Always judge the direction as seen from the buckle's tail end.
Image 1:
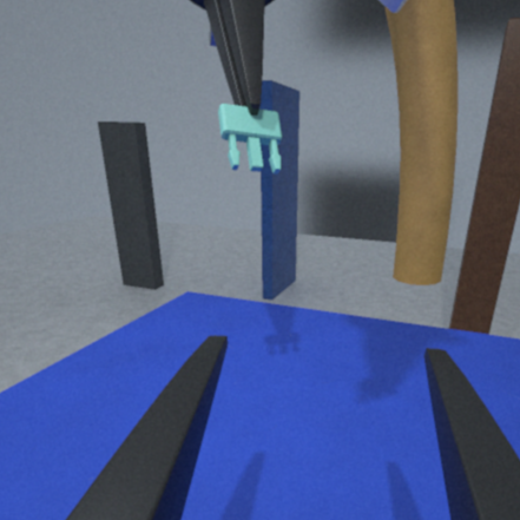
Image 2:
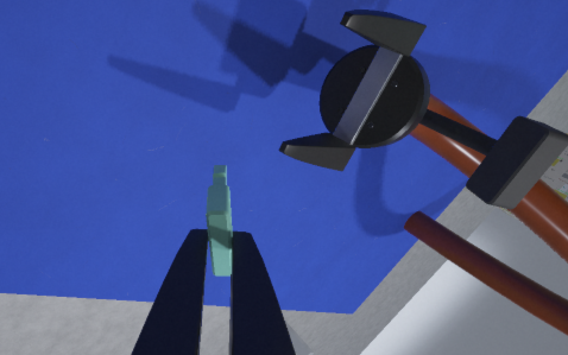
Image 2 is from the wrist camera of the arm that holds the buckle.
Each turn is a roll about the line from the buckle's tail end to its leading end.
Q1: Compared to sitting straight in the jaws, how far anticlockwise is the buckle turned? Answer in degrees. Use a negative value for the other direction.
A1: 7
